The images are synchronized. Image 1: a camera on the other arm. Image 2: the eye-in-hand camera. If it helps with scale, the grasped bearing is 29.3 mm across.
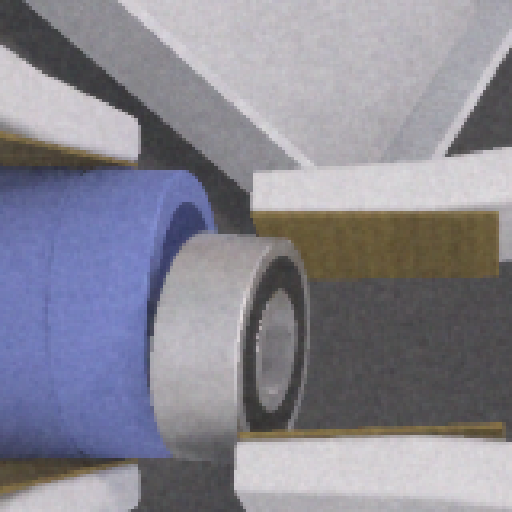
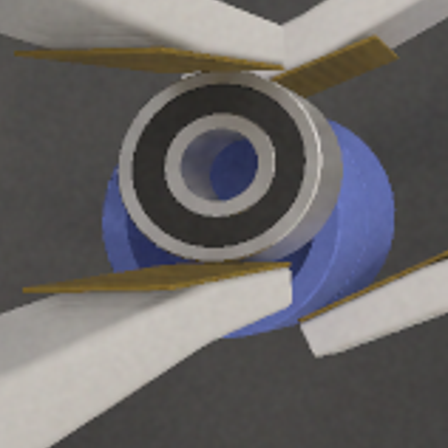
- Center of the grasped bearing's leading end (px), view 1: (198, 345)
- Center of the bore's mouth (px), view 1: (189, 313)
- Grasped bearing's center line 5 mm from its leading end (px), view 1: (238, 348)
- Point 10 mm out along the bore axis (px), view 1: (267, 313)
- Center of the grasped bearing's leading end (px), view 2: (247, 173)
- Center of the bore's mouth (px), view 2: (221, 219)
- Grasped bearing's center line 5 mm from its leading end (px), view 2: (233, 169)
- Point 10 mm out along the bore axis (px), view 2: (186, 220)
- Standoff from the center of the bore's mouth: 3.2 mm
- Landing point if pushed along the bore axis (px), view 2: (257, 174)
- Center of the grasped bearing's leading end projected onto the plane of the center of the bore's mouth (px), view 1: (171, 345)
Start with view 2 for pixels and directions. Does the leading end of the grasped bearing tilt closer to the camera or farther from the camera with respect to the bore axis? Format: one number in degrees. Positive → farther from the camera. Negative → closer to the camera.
4
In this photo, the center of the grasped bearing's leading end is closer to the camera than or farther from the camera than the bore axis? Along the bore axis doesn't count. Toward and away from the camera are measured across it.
Closer
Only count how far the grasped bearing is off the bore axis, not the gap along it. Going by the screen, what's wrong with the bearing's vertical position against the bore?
It's high
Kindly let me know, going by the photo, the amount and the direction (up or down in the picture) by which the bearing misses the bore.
Up, 7.3 mm
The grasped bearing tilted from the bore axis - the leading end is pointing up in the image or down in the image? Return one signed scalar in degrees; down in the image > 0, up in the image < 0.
7
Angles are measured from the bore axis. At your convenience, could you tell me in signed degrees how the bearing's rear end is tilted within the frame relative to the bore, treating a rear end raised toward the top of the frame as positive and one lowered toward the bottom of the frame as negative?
+7°
